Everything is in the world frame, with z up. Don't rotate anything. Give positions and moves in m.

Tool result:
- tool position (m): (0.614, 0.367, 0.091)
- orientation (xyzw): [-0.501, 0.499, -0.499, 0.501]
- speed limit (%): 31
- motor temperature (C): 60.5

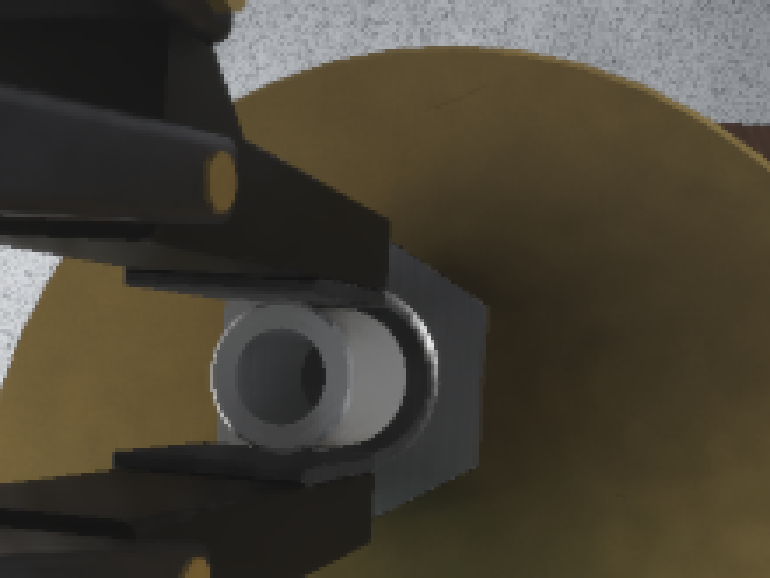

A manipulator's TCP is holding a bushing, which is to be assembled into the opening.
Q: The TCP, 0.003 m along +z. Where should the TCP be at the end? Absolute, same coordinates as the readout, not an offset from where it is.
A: (0.614, 0.367, 0.094)
